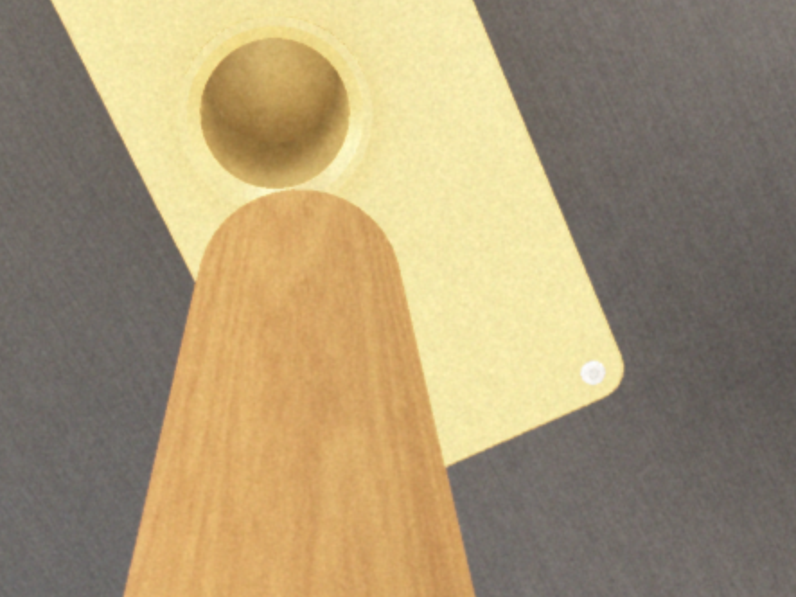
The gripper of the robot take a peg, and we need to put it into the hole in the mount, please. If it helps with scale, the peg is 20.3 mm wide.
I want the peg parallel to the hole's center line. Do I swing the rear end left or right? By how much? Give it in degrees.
right, 1°

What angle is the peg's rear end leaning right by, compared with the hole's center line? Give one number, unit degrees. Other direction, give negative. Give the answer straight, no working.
-1

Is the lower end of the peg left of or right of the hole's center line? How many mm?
right, 1.8 mm

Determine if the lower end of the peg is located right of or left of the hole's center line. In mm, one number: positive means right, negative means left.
1.8

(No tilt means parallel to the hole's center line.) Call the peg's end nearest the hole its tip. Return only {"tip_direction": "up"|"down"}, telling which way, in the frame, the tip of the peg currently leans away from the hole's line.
{"tip_direction": "up"}

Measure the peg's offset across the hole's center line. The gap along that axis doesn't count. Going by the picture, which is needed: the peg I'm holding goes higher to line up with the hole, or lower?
higher
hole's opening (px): (275, 116)
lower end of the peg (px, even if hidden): (299, 282)
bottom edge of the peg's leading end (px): (299, 357)
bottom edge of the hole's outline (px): (275, 191)
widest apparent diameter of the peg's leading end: 161 px
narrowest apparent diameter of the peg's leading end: 152 px
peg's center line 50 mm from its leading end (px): (299, 515)
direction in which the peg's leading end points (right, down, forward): [0.00, -0.35, 0.94]

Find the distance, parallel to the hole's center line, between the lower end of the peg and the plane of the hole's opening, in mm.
Can't tell exactly when looking along the axis: probably 71 to 94 mm. A look from the side would help.
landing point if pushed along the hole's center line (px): (286, 148)
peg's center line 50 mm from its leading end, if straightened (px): (318, 477)
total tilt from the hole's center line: 3°
